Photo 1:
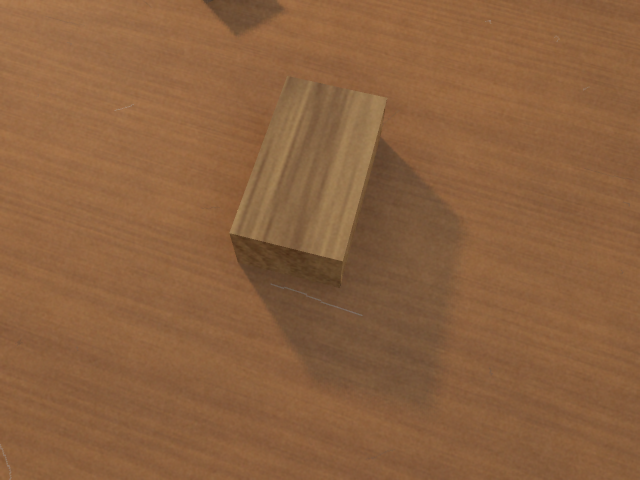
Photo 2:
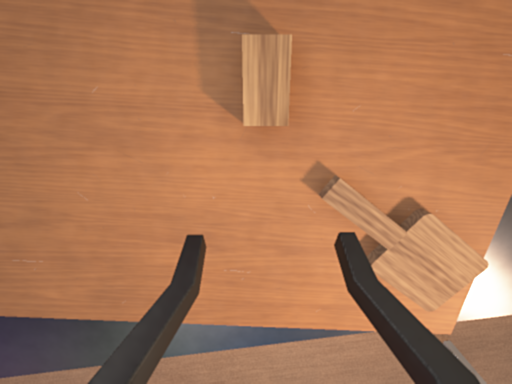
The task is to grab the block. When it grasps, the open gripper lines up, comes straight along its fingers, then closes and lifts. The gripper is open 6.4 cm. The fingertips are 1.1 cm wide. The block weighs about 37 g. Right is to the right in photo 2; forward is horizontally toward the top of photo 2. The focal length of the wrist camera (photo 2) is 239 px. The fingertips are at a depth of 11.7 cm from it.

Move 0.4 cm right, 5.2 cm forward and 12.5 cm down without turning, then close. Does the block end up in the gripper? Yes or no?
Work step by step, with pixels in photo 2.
Open fingertips: (231, 120) and (301, 119)
Their height above the table: 0.5 cm
Way in: clear.
The fingers overlap it by 1.9 cm from their tips.
Width at the pads: 3.7 cm
Once gripped, the pads press on it head-on.
Weight: about 37 g
Center of mass: (265, 84)
The pads can hold that.
Answer: Yes

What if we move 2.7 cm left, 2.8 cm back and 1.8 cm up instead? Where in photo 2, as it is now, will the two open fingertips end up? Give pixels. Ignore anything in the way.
(142, 316) and (283, 313)

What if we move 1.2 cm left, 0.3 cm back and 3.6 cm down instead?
(197, 216) and (297, 215)

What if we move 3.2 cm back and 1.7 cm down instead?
(214, 273) and (321, 271)

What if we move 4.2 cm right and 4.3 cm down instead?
(281, 207) and (377, 206)
